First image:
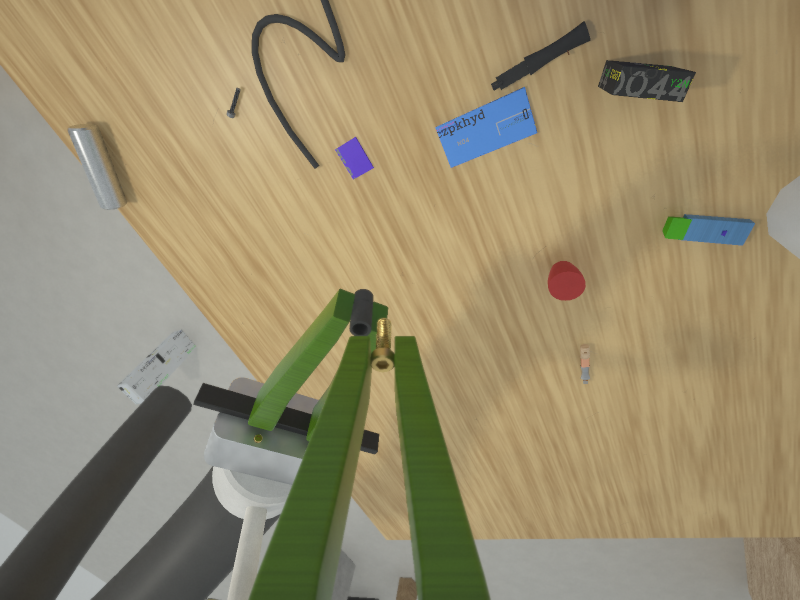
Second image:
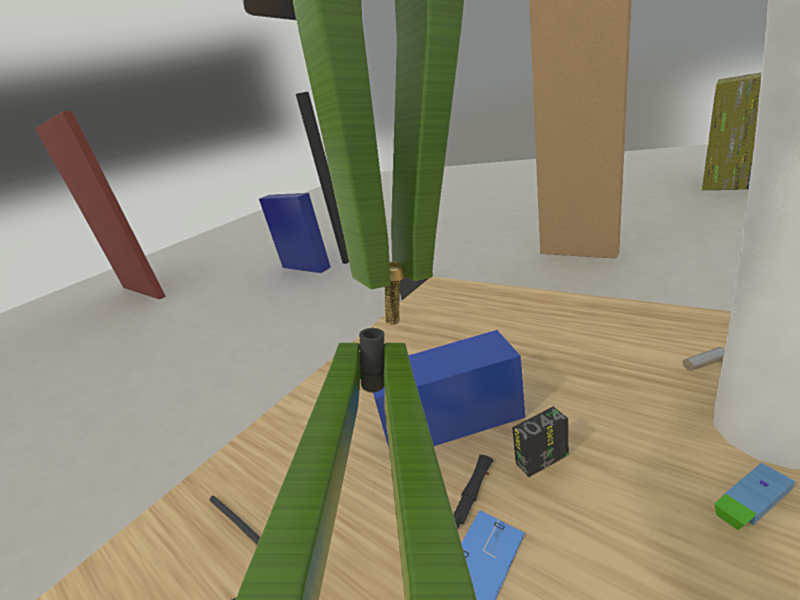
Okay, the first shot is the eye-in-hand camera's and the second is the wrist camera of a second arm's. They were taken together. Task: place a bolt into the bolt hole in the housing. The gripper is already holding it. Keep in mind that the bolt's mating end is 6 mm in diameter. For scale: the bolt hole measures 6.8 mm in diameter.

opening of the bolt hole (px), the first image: (360, 329)
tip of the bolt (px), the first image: (384, 323)
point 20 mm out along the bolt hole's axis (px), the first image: (356, 364)
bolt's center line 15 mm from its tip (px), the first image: (383, 348)
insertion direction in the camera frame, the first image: [0.01, -0.60, 0.80]
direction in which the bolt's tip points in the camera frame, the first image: [0.02, -0.61, 0.79]
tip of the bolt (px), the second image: (392, 321)
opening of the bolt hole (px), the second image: (371, 333)
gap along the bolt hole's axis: 0.1 cm
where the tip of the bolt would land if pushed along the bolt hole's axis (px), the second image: (392, 323)
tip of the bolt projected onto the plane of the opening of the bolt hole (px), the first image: (384, 322)
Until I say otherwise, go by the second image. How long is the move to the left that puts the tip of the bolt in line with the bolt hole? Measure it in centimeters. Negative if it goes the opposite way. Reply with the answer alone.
0.8
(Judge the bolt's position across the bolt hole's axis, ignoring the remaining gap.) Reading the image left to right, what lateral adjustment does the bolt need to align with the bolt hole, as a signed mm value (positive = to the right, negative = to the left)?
-8 mm
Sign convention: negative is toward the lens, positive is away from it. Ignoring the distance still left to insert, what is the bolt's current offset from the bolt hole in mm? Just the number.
8
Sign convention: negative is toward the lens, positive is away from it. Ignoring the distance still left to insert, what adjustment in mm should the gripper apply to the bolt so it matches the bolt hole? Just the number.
-8
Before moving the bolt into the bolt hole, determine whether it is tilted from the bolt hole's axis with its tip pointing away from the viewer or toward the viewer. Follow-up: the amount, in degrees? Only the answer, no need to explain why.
1° away
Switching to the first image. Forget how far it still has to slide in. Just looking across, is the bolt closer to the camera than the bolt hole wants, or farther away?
closer
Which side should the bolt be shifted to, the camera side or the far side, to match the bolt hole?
The far side, 5 mm.
